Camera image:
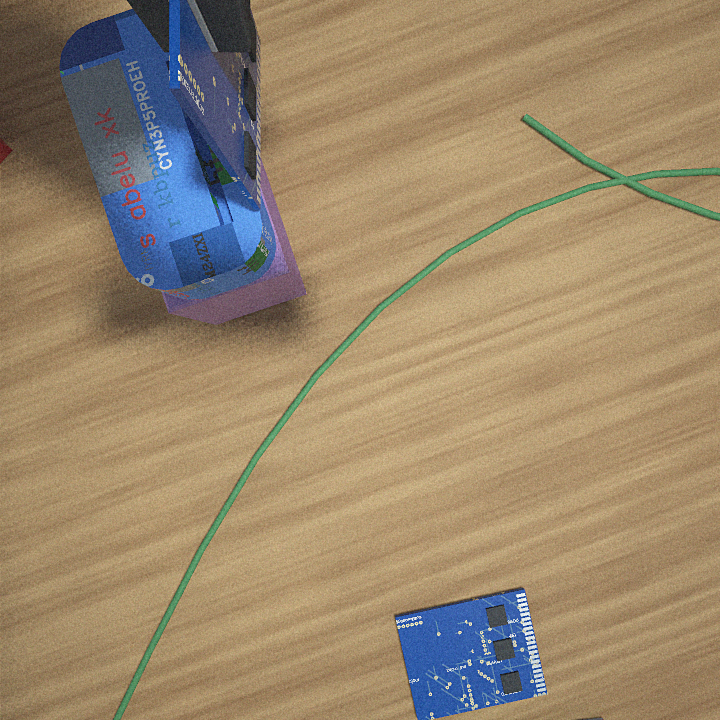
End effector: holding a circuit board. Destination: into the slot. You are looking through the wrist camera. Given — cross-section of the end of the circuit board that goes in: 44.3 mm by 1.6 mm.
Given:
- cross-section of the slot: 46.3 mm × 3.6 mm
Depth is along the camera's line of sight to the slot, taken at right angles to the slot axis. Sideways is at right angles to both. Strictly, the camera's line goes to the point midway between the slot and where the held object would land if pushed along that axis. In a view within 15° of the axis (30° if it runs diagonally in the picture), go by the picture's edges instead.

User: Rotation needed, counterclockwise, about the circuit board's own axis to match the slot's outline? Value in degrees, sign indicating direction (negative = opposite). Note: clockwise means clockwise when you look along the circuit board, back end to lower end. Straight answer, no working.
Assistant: 19
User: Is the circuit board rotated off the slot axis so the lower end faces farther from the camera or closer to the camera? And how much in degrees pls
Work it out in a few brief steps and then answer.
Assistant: Lower end at [257, 124]
20 mm back along its center line: [237, 78]
If it were straight, that would be at [237, 78]
The difference has a component of 0.0 px closer to the camera
At about 4.6 px/mm, that's 0.0 / 4.6 = 0.0 mm
Its back end leans asin(0.0 / 20) = 0° that way
=> 0°
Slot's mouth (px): [199, 141]
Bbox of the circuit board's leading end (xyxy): [254, 40, 260, 208]
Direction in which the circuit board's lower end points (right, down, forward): [0.00, 0.00, 1.00]
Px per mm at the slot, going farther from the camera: 3.8
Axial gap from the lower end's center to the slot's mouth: 3.0 mm
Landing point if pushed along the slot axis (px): [259, 130]
